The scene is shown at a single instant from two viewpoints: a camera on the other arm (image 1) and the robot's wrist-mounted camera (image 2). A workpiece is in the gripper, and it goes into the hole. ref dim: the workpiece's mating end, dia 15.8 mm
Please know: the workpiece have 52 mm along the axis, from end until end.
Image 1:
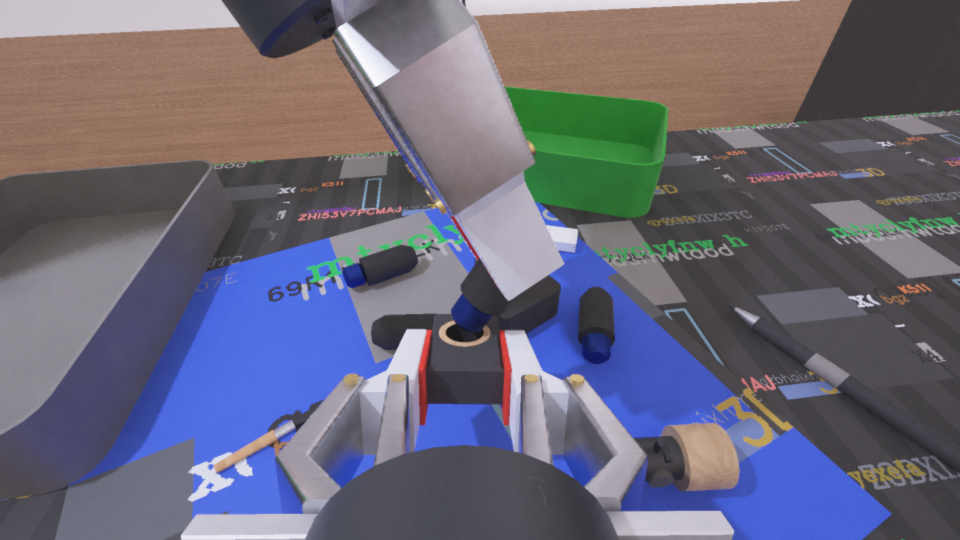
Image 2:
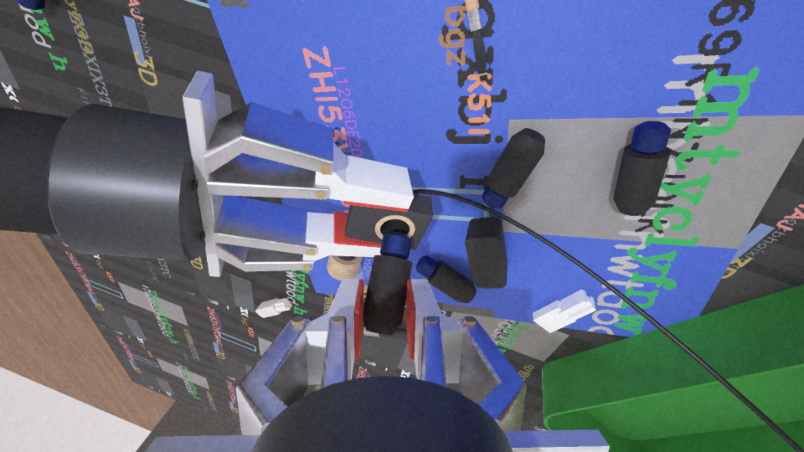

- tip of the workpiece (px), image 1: [463, 322]
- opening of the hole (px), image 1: [464, 332]
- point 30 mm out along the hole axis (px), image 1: [465, 266]
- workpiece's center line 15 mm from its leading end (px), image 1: [483, 296]
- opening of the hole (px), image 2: [395, 229]
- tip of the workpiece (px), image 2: [398, 234]
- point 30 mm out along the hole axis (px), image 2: [395, 274]
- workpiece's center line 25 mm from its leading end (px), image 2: [389, 280]
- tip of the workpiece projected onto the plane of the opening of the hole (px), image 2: [398, 229]
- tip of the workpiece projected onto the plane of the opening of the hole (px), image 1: [463, 330]
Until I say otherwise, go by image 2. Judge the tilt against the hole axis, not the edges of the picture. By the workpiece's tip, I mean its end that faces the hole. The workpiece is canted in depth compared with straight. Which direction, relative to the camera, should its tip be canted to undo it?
Away from the camera
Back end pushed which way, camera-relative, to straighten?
Toward the camera.
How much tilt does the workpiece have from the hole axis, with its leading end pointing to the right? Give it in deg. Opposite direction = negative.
12
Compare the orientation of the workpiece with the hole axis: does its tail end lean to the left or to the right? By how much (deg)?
12° left
